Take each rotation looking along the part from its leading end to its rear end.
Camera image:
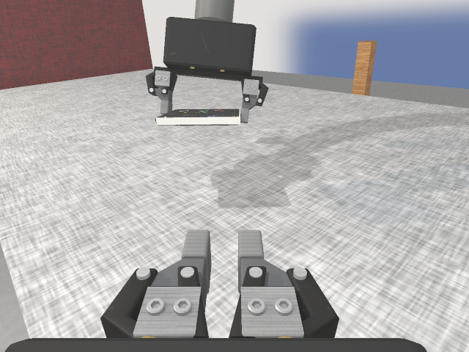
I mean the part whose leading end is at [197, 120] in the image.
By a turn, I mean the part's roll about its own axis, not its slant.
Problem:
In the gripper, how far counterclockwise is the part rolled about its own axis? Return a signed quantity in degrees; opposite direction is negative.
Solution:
6.1

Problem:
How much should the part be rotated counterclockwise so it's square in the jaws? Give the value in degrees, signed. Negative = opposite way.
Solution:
-6.1

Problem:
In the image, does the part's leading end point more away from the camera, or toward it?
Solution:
toward
